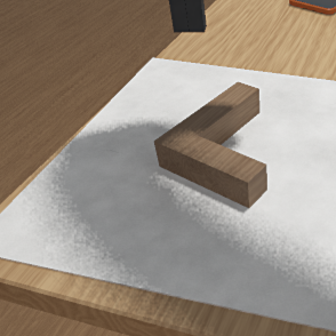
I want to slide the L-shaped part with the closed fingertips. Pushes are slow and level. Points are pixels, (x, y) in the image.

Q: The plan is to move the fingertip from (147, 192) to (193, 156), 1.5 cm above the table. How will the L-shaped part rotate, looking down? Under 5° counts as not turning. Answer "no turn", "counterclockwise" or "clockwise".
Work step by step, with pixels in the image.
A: In the image, it goes mostly right.
The center of mass is at (215, 141).
The push's line passes through the center of mass.
Pushing right, through the center of mass, slides it with almost no turn.
Answer: no turn
